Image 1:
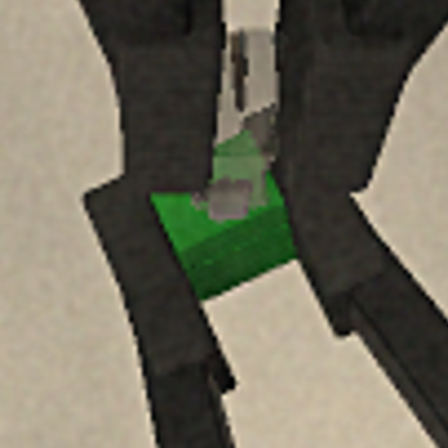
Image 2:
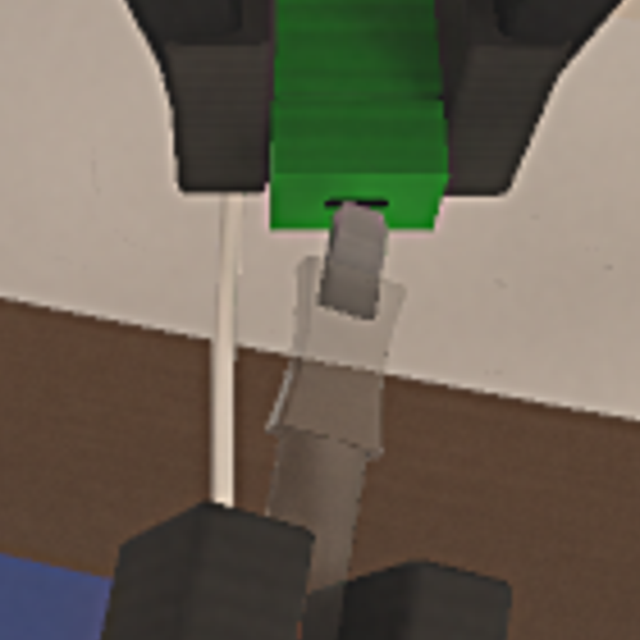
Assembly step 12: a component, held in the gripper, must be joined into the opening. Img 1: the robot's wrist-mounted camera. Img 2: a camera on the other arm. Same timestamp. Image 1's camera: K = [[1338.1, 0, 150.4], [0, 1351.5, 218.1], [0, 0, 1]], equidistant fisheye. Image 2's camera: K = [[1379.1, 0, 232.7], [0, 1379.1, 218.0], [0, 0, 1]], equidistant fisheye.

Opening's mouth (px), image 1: (212, 190)
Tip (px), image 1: (227, 217)
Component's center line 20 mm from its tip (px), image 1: (236, 145)
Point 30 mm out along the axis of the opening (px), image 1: (176, 90)
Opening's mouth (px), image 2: (356, 204)
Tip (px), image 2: (362, 209)
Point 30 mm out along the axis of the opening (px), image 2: (369, 538)
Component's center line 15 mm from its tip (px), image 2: (335, 374)
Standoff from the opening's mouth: 3 mm
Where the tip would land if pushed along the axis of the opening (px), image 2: (361, 175)
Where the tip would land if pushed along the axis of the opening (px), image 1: (230, 225)

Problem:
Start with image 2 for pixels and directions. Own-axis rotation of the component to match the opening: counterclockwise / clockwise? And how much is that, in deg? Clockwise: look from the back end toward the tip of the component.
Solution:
Unclear from this view: probably between 1 degree counterclockwise and 29 degrees counterclockwise. A closer look or another angle would help.

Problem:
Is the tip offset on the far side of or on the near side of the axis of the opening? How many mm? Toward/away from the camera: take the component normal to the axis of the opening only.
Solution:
Near side, 5 mm

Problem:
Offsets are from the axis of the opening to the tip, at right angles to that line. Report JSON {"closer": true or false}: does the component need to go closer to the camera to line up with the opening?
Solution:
{"closer": false}

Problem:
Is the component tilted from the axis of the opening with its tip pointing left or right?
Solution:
Right

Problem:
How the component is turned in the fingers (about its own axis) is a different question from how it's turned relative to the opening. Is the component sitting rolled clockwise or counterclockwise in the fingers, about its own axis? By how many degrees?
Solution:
Hard to tell from this view: probably between 5 degrees clockwise and 23 degrees counterclockwise. A closer look or another angle would help.
